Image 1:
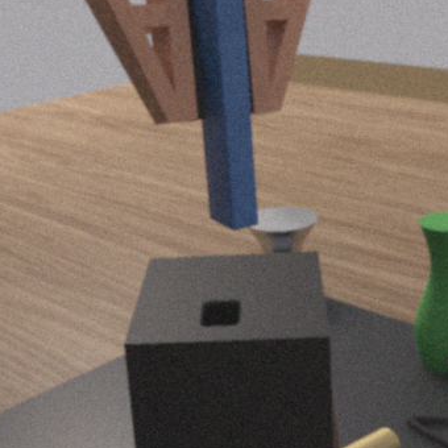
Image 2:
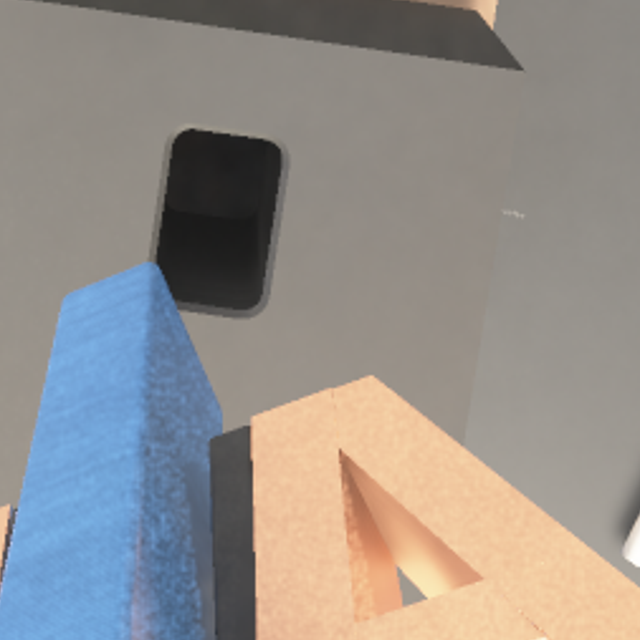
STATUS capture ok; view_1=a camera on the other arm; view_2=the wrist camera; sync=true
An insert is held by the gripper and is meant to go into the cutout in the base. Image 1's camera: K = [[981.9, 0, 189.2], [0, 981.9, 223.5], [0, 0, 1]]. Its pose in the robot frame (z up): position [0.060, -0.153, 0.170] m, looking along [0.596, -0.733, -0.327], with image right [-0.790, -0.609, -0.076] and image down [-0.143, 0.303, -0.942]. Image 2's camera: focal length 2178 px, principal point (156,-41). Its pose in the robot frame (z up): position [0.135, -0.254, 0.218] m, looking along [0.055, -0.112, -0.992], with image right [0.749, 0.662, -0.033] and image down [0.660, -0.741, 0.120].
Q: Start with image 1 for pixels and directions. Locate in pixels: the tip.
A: (233,221)
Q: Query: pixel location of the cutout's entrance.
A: (220,312)
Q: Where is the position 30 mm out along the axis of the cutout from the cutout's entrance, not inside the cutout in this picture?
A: (208,143)
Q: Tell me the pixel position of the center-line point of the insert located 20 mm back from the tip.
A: (224,105)
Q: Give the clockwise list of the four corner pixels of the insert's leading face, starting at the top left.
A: (208,218), (234,212), (260,224), (233,231)
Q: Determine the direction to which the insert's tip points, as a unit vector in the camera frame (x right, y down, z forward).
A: [0.09, 0.95, 0.31]
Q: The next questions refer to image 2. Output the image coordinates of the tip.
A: (142,357)
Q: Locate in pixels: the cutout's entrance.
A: (217,221)
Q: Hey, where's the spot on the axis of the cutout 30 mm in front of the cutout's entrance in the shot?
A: (213,395)
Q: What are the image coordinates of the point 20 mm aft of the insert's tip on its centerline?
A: (129,518)
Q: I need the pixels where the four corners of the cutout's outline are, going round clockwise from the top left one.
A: (174,127), (285,143), (259,315), (149,299)
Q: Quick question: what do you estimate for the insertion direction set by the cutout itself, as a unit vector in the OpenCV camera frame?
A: [0.03, -0.12, 0.99]
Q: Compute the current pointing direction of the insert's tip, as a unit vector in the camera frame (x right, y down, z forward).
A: [0.02, -0.14, 0.99]
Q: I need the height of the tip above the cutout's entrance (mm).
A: 15
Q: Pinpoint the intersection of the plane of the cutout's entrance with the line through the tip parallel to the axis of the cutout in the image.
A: (153,274)
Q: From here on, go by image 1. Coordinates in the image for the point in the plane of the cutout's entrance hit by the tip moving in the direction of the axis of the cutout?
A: (239,303)
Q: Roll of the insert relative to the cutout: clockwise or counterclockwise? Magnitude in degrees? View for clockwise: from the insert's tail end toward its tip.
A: 31° counterclockwise
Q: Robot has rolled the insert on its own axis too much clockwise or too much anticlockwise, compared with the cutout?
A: anticlockwise
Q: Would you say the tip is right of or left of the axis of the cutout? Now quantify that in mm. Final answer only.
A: 3 mm right
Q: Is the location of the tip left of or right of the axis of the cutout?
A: Right
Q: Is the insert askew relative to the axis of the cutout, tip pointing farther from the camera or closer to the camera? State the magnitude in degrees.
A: 1° closer
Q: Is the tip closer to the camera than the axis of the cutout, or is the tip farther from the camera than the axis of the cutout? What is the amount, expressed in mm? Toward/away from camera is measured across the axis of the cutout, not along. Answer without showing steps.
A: 3 mm farther
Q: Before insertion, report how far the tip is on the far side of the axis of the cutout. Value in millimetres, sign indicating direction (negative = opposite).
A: 3
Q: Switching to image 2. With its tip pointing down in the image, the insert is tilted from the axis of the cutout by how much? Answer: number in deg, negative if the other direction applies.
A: -1
